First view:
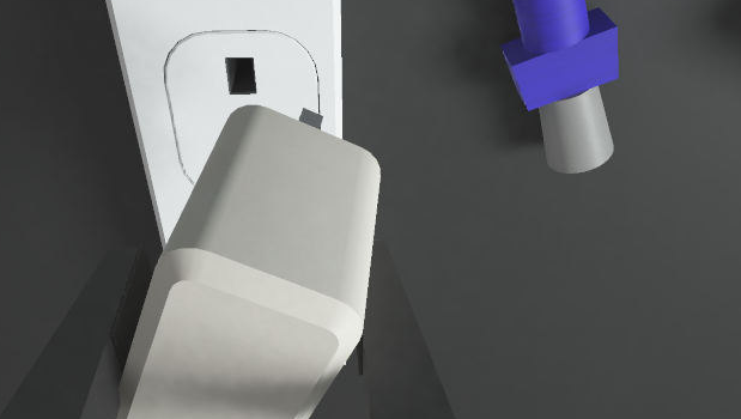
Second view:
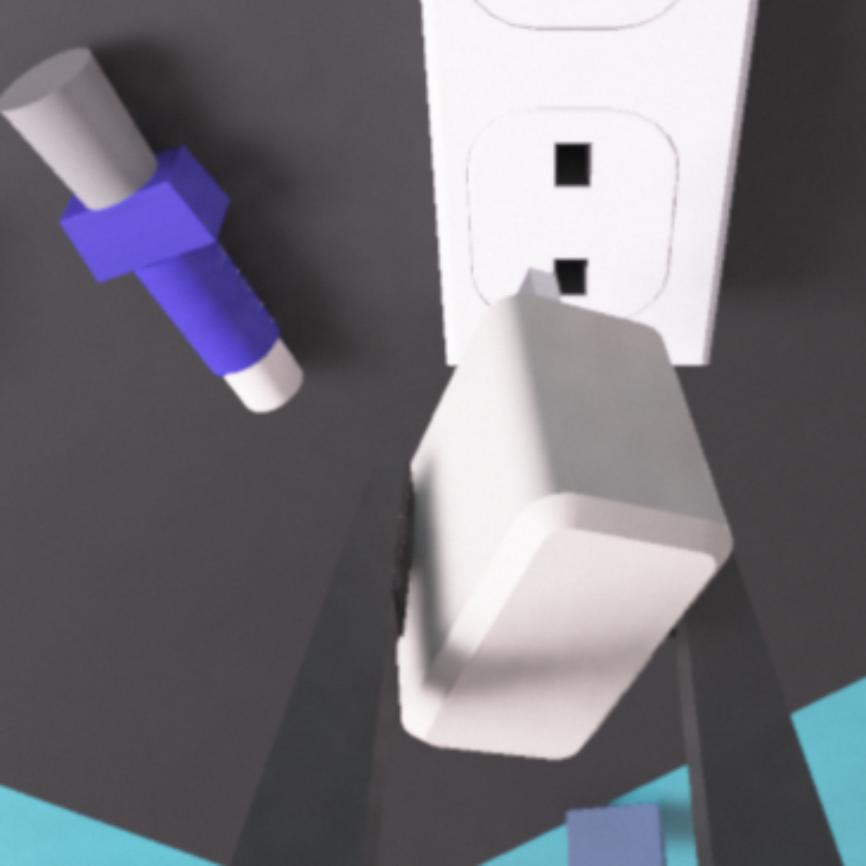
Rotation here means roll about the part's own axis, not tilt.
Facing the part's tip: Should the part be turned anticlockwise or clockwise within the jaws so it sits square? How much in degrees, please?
clockwise, 23°

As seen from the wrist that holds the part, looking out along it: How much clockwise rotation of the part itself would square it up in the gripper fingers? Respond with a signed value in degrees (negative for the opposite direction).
-23

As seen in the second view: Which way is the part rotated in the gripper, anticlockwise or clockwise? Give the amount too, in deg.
clockwise, 23°

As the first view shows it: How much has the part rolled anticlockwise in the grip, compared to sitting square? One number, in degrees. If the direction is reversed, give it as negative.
-23
